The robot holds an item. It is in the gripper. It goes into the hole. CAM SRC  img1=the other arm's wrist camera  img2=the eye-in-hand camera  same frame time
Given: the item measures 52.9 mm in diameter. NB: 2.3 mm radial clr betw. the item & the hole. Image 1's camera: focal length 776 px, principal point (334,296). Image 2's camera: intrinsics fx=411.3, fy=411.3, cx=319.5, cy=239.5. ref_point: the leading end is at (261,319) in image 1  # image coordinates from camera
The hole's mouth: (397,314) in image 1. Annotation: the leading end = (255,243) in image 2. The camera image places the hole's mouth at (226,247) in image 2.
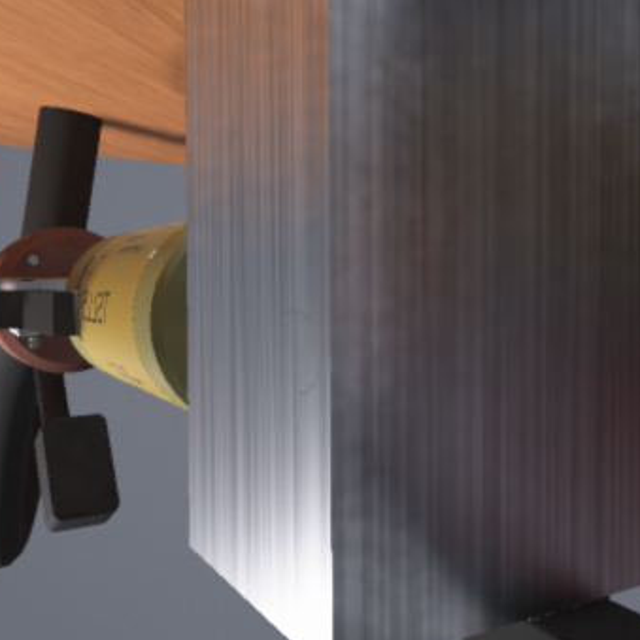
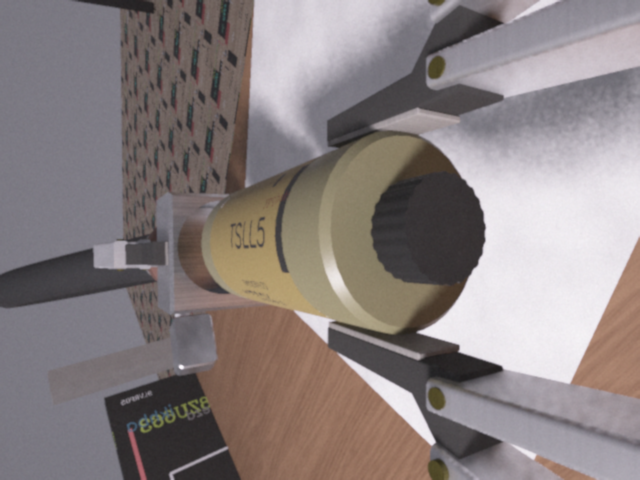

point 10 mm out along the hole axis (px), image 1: (366,312)
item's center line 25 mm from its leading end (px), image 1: (223,315)
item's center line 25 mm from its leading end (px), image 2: (276,241)
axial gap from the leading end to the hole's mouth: 58.7 mm
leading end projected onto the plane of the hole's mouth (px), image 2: (220,246)
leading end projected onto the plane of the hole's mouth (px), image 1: (399,335)
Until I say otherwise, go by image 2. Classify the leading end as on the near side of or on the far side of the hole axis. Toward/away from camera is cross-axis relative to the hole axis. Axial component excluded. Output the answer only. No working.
near side
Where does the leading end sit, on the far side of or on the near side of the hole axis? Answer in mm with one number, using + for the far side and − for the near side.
-3.7
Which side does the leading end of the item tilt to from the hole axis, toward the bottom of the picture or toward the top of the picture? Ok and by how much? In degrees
0°
